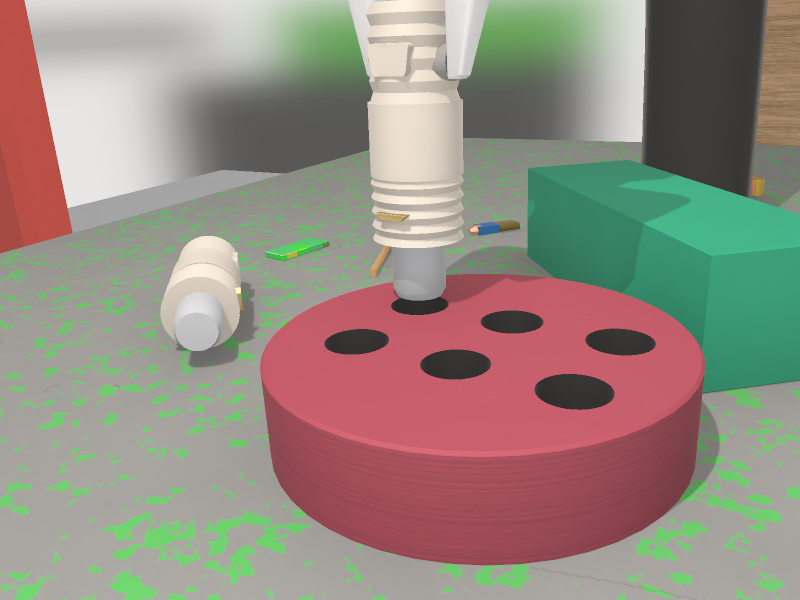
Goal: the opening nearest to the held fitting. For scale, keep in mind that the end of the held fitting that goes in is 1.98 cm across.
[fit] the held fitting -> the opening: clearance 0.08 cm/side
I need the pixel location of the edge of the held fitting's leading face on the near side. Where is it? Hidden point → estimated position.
x=420, y=300
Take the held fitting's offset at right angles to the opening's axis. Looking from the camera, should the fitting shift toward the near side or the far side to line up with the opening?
Near side
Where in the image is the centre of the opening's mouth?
x=419, y=304
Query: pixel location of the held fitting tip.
x=419, y=293
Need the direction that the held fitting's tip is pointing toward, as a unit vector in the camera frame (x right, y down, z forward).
[0.03, 0.94, 0.33]
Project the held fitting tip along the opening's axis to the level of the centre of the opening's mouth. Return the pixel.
x=420, y=298
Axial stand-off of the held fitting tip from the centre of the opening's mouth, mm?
1.9 mm
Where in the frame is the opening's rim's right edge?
x=448, y=303
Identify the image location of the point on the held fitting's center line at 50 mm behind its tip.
x=416, y=160
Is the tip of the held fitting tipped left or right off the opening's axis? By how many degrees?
left, 1 degree
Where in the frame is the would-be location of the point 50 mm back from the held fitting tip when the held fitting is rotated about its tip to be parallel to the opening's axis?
x=414, y=160
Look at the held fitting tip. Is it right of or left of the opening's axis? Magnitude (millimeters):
right, 0.2 mm
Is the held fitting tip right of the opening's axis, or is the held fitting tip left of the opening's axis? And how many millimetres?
right, 0.2 mm
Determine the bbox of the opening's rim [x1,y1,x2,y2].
[391, 294, 448, 315]
